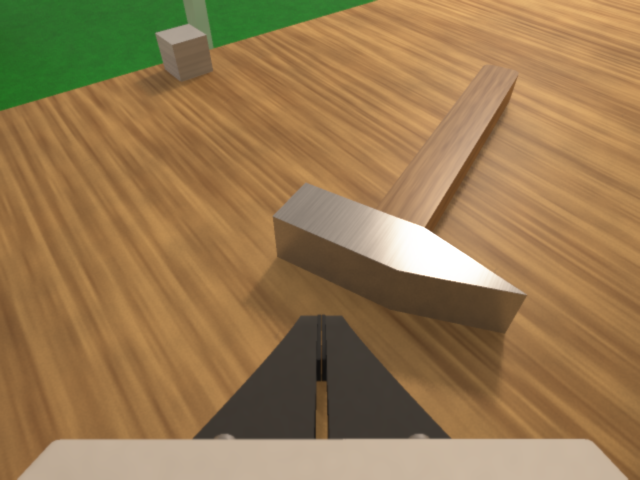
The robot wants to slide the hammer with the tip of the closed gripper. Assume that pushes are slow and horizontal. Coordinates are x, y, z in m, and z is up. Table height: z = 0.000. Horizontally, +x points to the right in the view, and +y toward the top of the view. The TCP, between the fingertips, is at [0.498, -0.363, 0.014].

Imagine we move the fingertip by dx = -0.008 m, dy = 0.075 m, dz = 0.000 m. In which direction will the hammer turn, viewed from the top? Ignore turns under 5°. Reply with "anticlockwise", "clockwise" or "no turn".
clockwise

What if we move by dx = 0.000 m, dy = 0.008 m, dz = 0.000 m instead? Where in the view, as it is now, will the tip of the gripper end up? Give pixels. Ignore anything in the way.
[321, 305]

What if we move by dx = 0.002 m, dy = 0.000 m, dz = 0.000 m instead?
[325, 323]

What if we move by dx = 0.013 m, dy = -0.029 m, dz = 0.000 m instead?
[360, 398]
